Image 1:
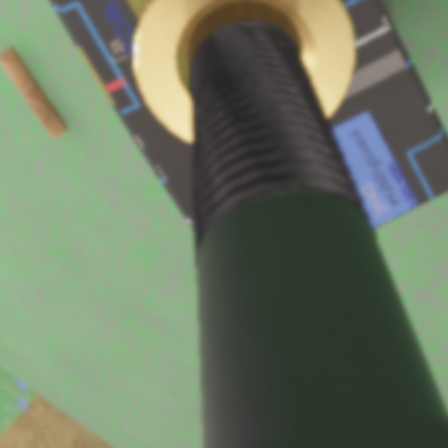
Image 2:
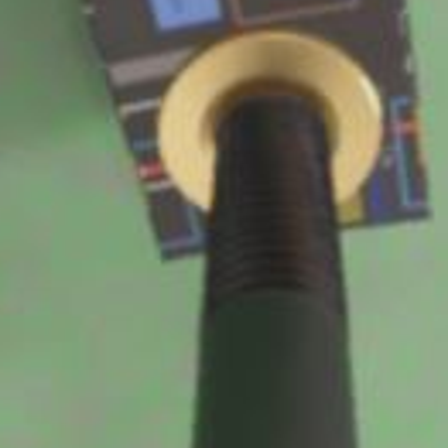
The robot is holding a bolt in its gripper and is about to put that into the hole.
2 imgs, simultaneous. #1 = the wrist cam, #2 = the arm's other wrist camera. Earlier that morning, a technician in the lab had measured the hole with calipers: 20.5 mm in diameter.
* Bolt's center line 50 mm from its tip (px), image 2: (273, 321)
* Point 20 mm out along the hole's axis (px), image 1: (252, 109)
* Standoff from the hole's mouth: 3 mm
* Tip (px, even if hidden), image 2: (272, 140)
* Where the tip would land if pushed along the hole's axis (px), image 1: (245, 64)

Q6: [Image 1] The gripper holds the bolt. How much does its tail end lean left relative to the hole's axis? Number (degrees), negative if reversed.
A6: -2

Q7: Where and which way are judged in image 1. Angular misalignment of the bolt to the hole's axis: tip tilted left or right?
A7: Left
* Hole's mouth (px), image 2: (269, 135)
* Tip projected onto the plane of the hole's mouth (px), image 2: (271, 131)
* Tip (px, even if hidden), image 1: (246, 71)
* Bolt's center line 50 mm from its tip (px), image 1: (281, 233)

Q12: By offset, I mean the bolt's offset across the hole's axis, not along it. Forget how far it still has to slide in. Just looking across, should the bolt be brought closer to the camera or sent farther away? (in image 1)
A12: closer
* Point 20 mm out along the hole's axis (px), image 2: (274, 193)
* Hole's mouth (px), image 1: (245, 59)
